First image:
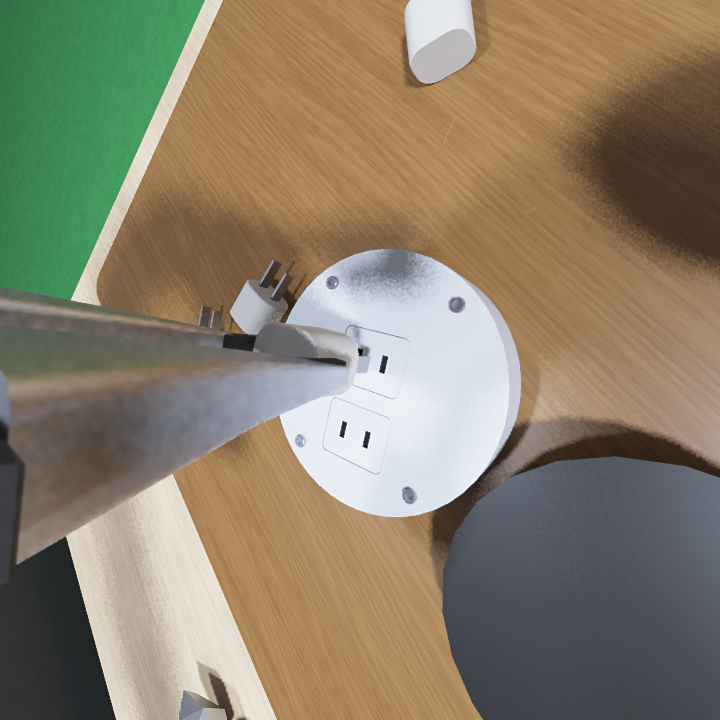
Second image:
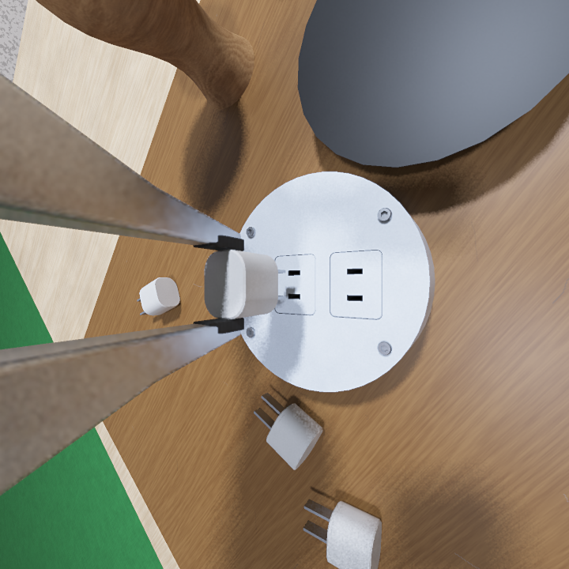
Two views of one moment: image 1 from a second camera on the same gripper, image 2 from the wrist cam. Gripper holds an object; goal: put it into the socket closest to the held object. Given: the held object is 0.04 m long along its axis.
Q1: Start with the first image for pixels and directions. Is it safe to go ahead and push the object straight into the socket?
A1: Yes. It's lined up and straight, so slide it straight in.
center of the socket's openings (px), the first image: (370, 360)
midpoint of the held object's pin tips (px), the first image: (354, 360)
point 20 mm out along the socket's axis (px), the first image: (343, 360)
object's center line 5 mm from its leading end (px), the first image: (347, 360)
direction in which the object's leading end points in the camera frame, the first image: [0.54, 0.00, 0.84]
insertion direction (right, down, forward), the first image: [0.54, 0.00, 0.84]
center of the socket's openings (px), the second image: (294, 284)
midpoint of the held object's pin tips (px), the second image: (280, 284)
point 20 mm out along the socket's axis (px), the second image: (272, 284)
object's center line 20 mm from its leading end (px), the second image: (255, 284)
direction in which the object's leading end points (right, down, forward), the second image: [0.54, 0.00, 0.84]
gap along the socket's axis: 12.8 mm
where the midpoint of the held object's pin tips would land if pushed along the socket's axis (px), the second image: (293, 284)
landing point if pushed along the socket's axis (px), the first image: (371, 360)
